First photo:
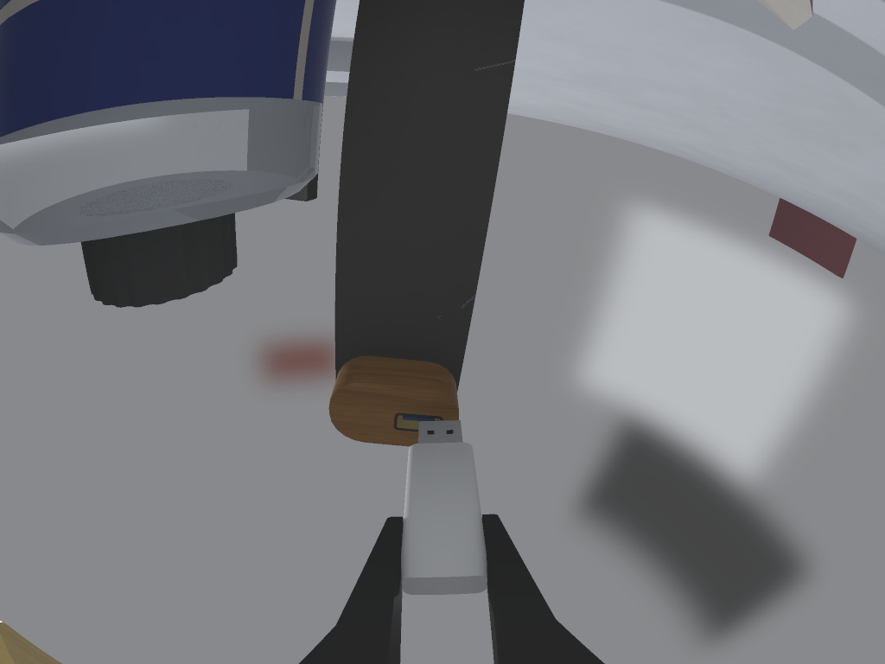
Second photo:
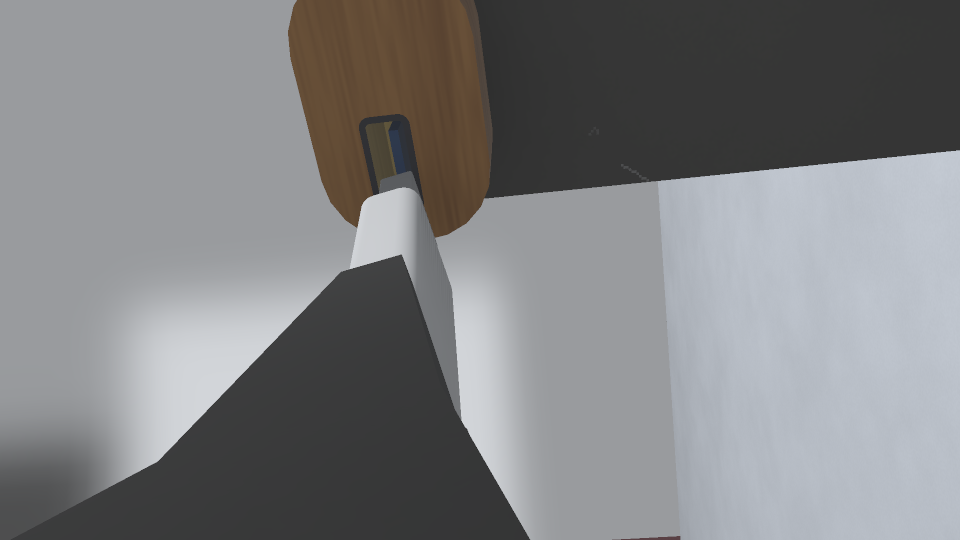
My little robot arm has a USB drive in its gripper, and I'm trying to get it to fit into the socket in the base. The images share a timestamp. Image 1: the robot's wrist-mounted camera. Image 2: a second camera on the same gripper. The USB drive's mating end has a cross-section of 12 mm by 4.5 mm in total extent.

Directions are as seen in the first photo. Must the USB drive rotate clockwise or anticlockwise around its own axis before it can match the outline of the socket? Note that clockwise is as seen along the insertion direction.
Clockwise
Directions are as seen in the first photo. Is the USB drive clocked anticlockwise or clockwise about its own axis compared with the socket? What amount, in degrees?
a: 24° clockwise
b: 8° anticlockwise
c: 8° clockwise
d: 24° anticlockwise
b
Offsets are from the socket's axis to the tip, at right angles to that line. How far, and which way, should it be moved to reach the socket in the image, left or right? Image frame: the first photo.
6 mm left
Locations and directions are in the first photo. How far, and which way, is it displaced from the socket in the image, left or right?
6 mm right
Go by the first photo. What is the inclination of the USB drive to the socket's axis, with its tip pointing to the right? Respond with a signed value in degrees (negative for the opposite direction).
1
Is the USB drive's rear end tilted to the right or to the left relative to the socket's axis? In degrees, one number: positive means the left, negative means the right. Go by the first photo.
1
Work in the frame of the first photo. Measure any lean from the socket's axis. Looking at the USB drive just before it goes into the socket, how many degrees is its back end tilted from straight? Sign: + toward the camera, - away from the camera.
+7°
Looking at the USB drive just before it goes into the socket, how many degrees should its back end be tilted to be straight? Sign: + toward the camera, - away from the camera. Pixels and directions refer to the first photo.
-7°
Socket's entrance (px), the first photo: (418, 423)
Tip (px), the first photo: (440, 426)
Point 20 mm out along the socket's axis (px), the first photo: (417, 474)
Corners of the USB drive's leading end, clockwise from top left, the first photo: (419, 420), (460, 419), (460, 431), (419, 433)
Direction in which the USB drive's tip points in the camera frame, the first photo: [-0.02, -0.39, 0.92]
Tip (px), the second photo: (409, 213)
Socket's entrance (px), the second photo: (392, 166)
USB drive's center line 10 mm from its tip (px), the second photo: (408, 243)
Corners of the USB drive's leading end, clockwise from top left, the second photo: (380, 179), (411, 169), (438, 246), (408, 254)
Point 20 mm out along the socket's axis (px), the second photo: (366, 231)
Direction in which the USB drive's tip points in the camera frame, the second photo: [-0.07, -0.46, 0.89]
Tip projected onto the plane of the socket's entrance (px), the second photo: (411, 205)
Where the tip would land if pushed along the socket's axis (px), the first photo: (439, 420)
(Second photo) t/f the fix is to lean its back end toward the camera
false
